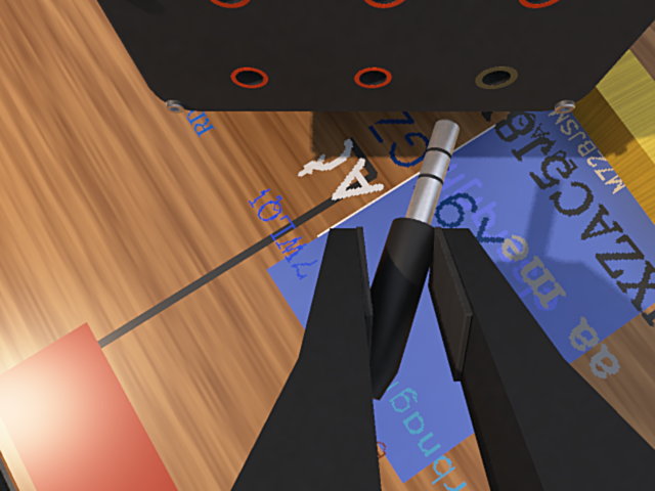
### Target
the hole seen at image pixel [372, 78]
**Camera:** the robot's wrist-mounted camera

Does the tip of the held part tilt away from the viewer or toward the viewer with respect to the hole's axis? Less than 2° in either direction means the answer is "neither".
away
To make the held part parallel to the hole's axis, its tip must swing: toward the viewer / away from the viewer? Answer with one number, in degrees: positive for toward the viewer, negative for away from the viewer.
6
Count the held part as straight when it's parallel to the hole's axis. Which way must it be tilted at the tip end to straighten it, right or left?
left
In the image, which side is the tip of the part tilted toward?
Right
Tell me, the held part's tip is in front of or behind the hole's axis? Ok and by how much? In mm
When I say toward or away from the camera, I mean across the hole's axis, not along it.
9.2 mm behind
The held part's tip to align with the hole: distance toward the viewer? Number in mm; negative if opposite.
9.2
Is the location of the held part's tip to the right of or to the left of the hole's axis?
right
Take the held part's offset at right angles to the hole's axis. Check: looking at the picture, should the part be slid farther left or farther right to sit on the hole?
Farther left
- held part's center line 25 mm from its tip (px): (421, 210)
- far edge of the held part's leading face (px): (447, 128)
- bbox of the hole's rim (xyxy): [358, 70, 387, 85]
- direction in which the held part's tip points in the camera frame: [0.33, -0.90, 0.28]
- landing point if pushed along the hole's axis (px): (446, 90)
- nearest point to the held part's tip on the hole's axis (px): (373, 112)
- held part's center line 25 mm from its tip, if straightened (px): (453, 216)
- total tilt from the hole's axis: 19°
